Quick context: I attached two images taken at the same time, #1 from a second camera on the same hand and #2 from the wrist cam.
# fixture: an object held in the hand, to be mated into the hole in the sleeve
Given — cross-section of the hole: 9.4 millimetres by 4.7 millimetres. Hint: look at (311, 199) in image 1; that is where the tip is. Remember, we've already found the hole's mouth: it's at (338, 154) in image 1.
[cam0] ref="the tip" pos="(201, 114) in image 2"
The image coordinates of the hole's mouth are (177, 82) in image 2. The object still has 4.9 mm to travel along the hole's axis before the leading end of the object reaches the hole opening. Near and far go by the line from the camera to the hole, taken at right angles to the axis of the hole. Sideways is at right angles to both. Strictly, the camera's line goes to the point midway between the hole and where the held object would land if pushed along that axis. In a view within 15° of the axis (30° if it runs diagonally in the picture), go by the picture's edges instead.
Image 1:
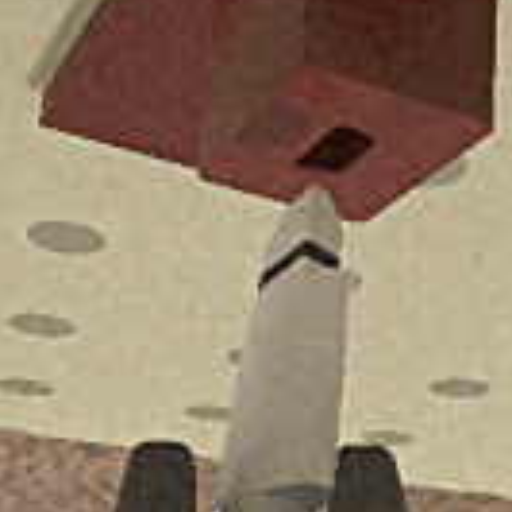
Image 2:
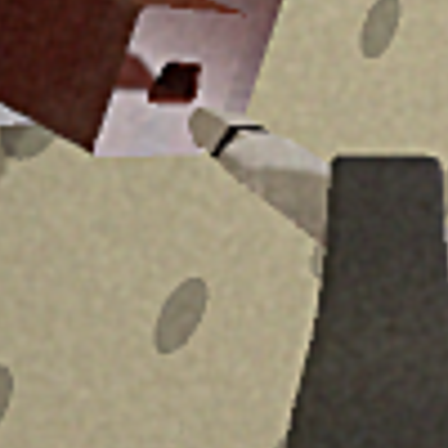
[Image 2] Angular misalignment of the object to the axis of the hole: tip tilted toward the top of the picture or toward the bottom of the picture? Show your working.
Tip at (201, 114)
20 mm back along its center line: (317, 195)
If it were straight, that would be at (328, 178)
The difference has a component of 20.0 px toward the bottom of the picture
At about 8.93 px/mm, that's 20.0 / 8.93 = 2.2 mm
Its back end leans asin(2.2 / 20) = 6° that way, so its tip points toward the top of the picture
So: up

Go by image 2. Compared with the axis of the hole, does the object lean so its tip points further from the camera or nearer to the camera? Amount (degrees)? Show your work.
If it were straight, the object would be seen about 57° from end-on
It's seen about 55° from end-on
Its back end leans 57 - 55 = 2° nearer to the camera, so its tip points further from the camera
So: further, 2 deg
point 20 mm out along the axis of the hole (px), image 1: (325, 362)
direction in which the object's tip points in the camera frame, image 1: [0.14, -0.94, 0.32]
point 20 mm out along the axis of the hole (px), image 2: (300, 143)
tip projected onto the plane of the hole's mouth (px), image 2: (172, 100)
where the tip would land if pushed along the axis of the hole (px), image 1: (315, 149)

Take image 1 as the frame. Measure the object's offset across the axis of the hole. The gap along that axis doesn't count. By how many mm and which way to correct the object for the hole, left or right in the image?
2.1 mm right

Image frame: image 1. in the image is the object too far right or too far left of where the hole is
too far left
